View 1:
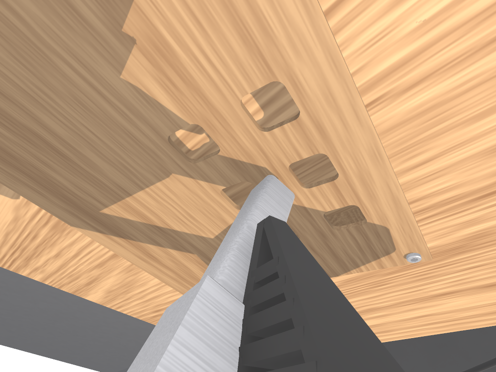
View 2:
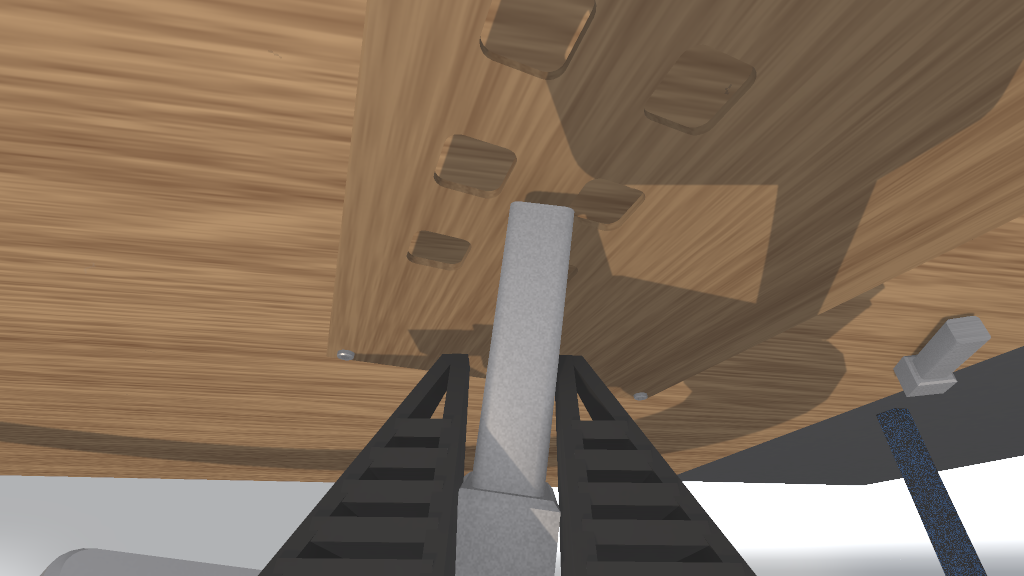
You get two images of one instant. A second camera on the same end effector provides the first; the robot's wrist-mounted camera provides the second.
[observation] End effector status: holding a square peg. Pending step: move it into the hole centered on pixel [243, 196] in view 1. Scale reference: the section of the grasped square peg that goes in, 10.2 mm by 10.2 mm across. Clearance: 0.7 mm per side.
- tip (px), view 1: x=272, y=194
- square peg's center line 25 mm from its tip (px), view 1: x=246, y=251
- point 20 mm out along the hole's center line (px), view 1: x=234, y=251
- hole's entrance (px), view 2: x=603, y=206
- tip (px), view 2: x=541, y=216
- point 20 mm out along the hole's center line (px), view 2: x=618, y=304
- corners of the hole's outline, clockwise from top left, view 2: x=592, y=175, x=651, y=193, x=614, y=233, x=559, y=218
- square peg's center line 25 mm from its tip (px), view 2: x=522, y=367
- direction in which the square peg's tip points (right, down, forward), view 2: [0.13, -0.97, 0.23]
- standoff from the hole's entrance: 5.0 mm
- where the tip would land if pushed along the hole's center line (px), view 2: x=540, y=194
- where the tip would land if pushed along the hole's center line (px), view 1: x=273, y=182
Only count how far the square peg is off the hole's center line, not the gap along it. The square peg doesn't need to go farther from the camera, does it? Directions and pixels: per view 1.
Yes, it does.
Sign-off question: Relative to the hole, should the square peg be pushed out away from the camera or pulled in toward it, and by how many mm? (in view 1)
Out away from the camera, 8.2 mm
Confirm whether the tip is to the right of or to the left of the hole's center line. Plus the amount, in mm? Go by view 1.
right, 8.7 mm
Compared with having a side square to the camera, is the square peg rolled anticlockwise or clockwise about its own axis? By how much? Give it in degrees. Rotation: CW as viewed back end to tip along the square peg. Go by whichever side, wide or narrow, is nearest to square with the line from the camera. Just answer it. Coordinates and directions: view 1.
clockwise, 20.7 degrees
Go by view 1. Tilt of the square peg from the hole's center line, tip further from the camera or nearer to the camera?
further
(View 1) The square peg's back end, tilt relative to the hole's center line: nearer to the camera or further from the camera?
nearer
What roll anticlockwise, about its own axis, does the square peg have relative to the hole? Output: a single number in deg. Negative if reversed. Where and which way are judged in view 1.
21.4
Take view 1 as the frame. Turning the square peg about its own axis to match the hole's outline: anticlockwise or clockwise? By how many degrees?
clockwise, 21.4 degrees
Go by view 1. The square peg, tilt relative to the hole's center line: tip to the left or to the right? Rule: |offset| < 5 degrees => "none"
right
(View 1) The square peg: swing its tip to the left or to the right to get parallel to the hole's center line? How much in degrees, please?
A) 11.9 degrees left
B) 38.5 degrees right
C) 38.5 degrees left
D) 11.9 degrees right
A
